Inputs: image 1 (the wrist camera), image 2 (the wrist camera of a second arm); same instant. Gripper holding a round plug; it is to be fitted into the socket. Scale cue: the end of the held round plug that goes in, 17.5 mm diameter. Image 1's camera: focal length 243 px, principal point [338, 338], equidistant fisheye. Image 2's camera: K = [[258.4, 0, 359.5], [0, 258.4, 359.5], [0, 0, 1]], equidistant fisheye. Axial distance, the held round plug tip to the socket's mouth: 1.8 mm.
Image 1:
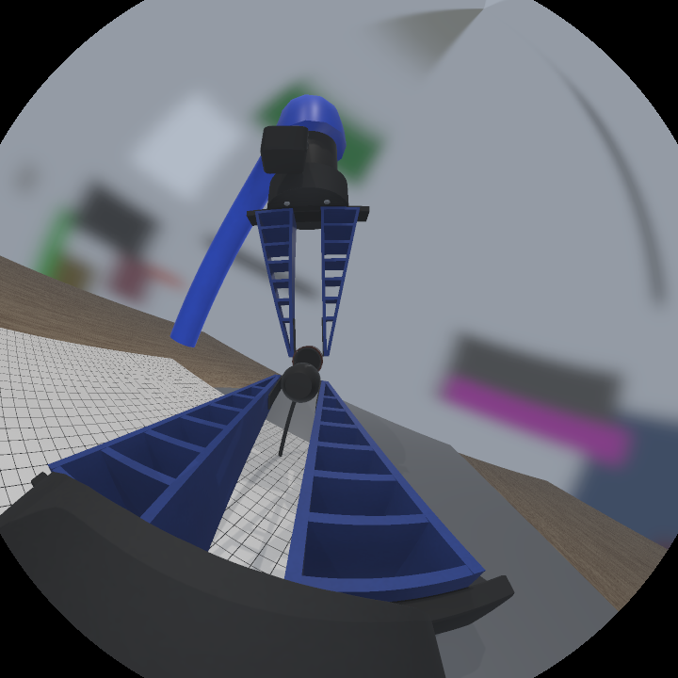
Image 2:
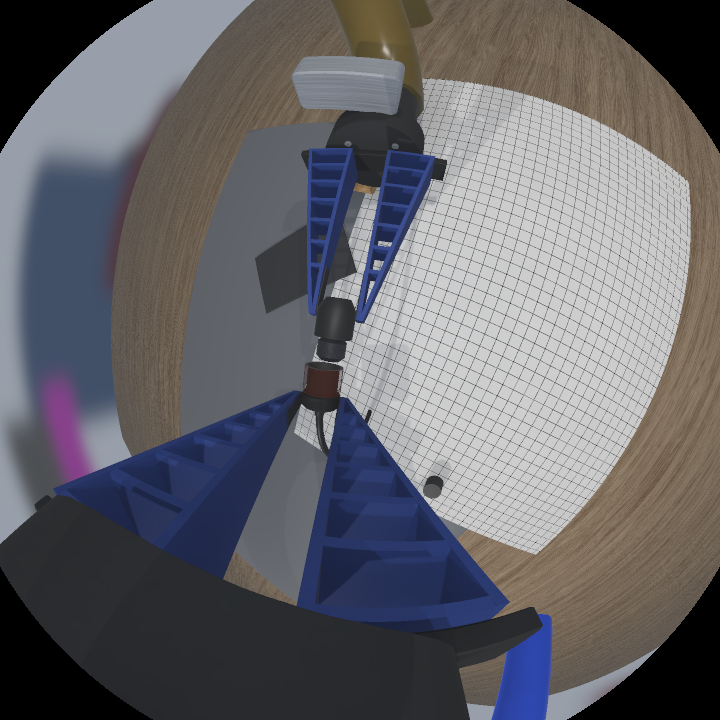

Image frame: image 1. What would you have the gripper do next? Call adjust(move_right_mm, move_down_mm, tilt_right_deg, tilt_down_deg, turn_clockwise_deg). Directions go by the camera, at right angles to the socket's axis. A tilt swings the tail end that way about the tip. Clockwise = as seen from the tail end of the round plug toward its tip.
adjust(1.4, -11.5, 1, 1, 0)
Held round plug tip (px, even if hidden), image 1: [305, 377]
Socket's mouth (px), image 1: [307, 361]
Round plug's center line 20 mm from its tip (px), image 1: [302, 381]
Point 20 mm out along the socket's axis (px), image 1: [305, 363]
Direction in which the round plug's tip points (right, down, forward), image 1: [-0.03, 0.03, 1.00]
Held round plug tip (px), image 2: [329, 359]
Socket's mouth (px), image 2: [324, 366]
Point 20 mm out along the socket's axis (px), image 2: [328, 330]
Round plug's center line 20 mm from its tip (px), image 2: [334, 327]
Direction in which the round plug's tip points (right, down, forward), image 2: [-0.16, 0.97, 0.19]
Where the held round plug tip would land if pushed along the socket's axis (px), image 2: [329, 362]
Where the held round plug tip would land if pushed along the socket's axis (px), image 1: [305, 377]
